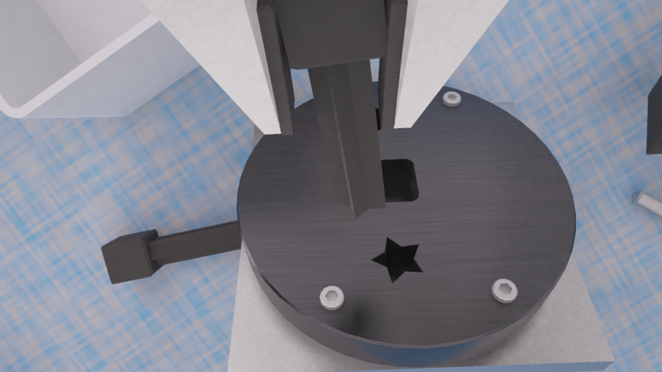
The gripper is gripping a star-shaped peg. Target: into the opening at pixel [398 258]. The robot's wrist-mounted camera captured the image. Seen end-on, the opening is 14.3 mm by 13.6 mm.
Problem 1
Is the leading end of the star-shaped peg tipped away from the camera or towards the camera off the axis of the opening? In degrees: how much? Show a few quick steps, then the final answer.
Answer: Leading end at [362, 199]
30 mm back along its center line: [345, 86]
If it were straight, that would be at [364, 97]
The difference has a component of 12.1 px away from the camera
At about 3.63 px/mm, that's 12.1 / 3.63 = 3.3 mm
Its back end leans asin(3.3 / 30) = 6° that way, so its leading end points towards the camera
Final answer: Towards, 6°
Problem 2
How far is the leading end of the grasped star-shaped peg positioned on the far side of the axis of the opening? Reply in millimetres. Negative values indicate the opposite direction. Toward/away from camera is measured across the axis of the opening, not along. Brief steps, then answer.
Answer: Leading end at [362, 199], opening at [398, 258]
Gap along the axis ≈ 29.0 mm
Pushed straight in, it lands at [361, 263]
Its miss has a component of 8.3 px towards the camera
Scale that way ≈ 3.17 px/mm
Offset = 8.3 / 3.17 = 2.6 mm
Final answer: -2.6
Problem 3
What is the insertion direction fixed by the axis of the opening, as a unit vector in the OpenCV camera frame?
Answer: [0.04, 0.63, 0.78]
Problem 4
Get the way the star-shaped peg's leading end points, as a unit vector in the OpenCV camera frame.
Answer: [0.15, 0.71, 0.68]
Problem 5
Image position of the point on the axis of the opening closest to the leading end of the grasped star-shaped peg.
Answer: [406, 193]
